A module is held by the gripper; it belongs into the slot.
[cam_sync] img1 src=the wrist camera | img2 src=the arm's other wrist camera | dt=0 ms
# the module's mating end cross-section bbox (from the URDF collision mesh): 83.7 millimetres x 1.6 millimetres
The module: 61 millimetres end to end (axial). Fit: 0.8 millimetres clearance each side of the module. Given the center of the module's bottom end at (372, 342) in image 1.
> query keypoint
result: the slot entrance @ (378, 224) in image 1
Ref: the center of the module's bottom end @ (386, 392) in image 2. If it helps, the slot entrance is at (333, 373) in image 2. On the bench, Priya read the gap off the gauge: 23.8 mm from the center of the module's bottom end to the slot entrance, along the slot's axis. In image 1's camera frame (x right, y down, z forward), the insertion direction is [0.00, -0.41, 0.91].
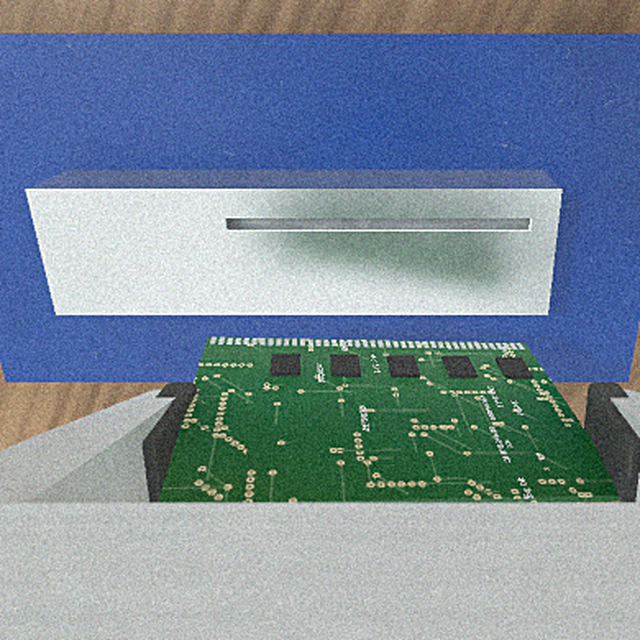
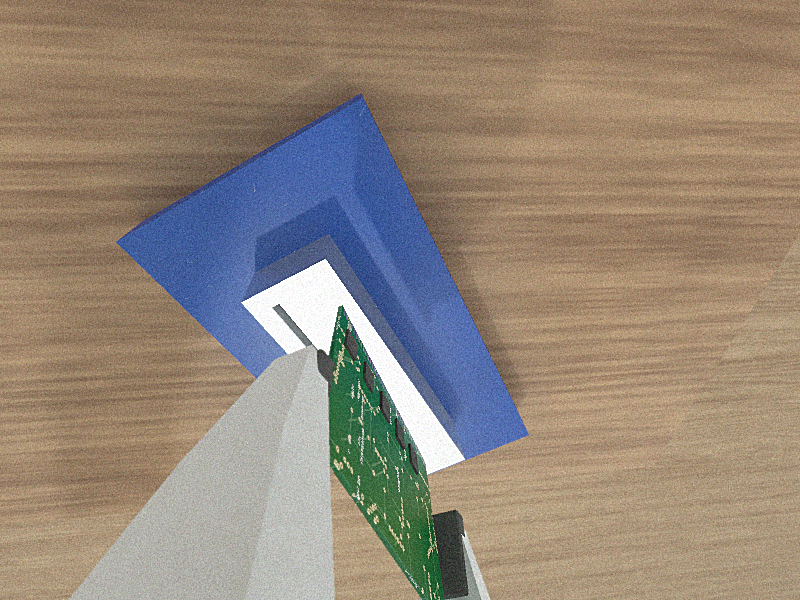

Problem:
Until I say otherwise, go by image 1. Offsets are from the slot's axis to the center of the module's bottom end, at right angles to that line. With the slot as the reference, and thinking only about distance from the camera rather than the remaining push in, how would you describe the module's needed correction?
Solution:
Closer to the camera
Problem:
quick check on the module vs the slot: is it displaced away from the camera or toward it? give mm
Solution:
away from the camera, 24.9 mm
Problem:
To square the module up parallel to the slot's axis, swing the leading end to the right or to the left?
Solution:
Right
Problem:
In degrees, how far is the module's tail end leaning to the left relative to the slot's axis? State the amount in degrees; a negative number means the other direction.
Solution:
-8
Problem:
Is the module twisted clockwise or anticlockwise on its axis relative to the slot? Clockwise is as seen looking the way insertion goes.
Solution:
Clockwise
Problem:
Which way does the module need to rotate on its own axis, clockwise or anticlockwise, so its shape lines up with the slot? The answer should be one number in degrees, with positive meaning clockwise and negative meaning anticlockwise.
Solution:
-5
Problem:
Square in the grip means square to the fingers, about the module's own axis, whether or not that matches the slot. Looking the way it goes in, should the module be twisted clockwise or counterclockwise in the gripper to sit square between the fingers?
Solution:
It should be twisted counterclockwise in the gripper.
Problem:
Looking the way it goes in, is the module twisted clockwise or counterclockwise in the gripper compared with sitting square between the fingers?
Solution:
It's twisted clockwise in the gripper.
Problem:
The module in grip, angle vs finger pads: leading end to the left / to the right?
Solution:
Left
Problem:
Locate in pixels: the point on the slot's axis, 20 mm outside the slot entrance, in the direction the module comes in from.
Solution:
(376, 247)
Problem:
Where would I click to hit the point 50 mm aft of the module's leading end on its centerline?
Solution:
(399, 464)
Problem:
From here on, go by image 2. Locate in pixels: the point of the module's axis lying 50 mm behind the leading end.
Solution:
(390, 512)
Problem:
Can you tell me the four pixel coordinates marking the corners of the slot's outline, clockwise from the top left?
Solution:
(272, 308), (279, 305), (380, 423), (374, 426)
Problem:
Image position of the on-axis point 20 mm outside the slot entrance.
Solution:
(331, 407)
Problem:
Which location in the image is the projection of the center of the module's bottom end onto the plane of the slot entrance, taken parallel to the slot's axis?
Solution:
(382, 353)
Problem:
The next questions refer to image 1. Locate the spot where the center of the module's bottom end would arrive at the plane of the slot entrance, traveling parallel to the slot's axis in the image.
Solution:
(374, 305)
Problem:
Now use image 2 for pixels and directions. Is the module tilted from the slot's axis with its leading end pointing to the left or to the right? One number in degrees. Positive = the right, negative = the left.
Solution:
4
